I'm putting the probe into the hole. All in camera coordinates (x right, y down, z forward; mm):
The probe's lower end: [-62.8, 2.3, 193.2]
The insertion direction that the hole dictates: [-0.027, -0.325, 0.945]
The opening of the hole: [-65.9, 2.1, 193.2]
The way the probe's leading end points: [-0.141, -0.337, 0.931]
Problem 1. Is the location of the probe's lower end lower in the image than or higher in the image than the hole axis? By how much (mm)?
0 mm

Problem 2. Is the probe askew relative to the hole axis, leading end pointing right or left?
Left

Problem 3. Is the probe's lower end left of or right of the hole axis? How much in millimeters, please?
Right, 3 mm

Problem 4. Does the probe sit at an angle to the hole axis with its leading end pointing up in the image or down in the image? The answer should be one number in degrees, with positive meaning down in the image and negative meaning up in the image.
-0.9
